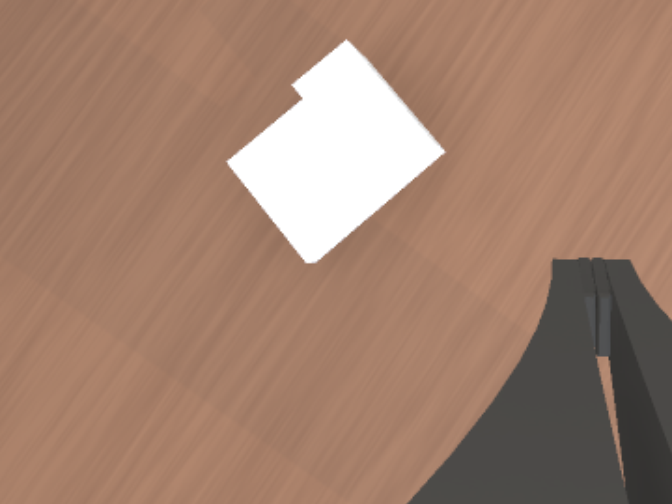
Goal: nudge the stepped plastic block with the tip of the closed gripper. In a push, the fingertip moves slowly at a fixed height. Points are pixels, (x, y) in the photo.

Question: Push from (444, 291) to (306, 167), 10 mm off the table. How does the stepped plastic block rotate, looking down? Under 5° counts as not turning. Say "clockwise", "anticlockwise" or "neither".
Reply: clockwise
